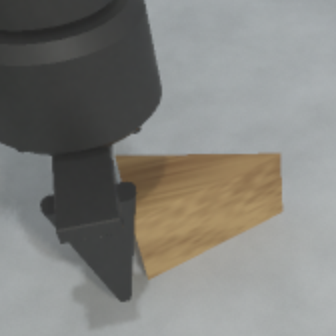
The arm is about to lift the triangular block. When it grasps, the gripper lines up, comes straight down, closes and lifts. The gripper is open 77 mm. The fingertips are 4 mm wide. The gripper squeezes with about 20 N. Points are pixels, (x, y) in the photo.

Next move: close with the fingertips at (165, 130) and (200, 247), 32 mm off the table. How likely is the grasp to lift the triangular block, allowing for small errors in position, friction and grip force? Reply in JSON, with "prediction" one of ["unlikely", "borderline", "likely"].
{"prediction": "borderline"}
